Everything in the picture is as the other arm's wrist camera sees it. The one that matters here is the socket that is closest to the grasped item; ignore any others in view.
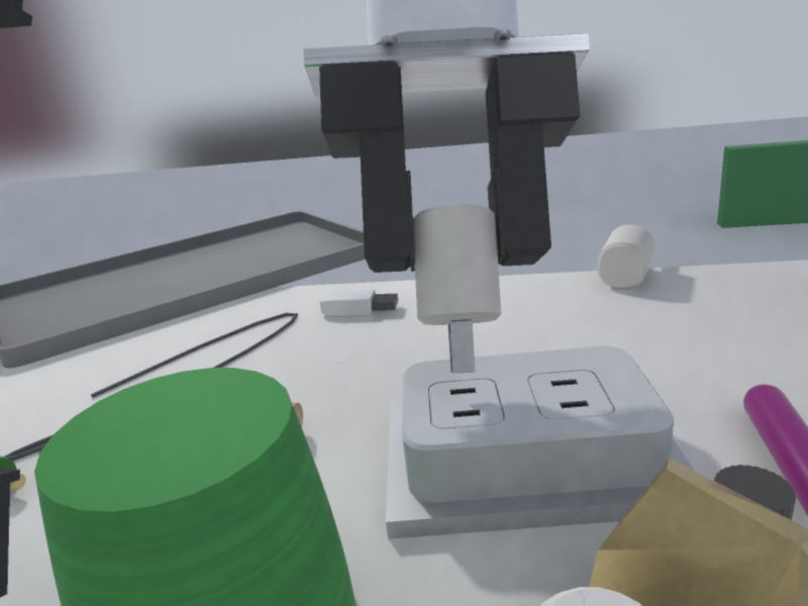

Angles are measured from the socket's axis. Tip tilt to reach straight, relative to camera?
29° away from the camera.
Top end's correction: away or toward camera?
toward
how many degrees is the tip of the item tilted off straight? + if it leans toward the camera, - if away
+29°
